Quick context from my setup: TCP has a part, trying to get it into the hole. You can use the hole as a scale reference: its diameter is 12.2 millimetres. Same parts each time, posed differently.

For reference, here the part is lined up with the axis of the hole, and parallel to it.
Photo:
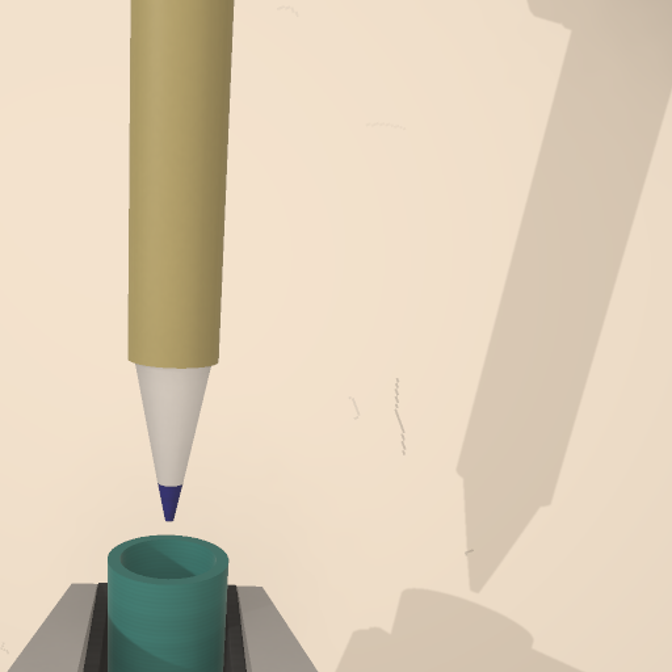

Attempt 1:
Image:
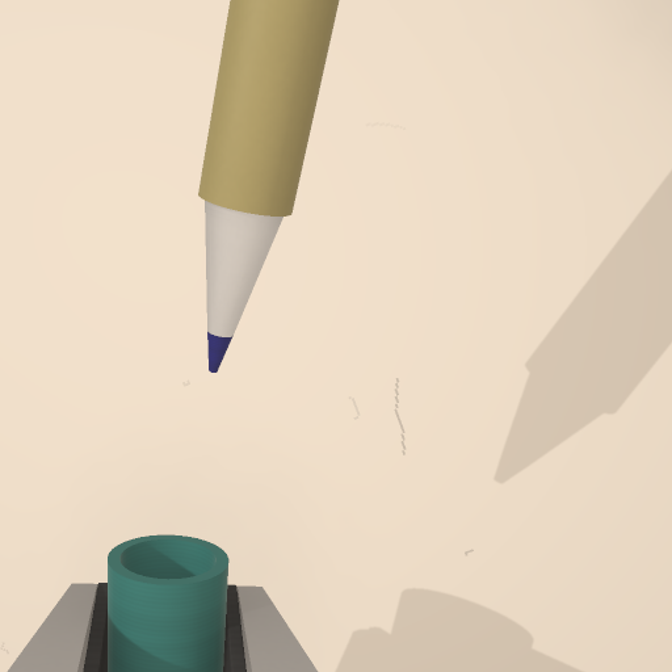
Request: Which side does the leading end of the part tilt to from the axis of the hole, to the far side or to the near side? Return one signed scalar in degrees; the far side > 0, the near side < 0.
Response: 11
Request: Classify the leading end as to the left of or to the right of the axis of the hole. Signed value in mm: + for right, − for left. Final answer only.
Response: 5
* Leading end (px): [213, 371]
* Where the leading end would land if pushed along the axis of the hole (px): [205, 546]
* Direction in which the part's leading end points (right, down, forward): [-0.18, 0.86, 0.47]

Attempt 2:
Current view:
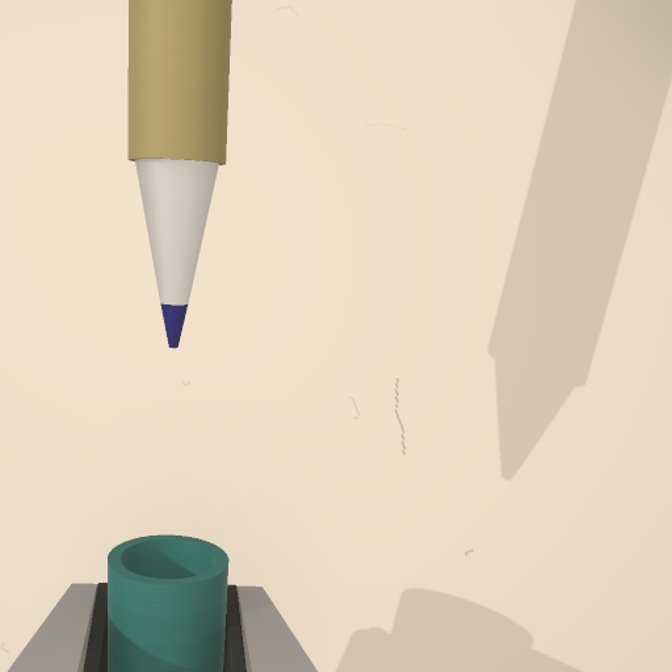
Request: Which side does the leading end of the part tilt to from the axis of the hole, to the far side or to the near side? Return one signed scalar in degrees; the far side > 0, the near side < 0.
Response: 0
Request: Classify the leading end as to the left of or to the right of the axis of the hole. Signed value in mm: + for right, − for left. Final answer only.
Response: 0
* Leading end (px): [173, 347]
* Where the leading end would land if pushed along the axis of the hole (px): [168, 558]
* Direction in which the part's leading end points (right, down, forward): [-0.04, 0.95, 0.30]
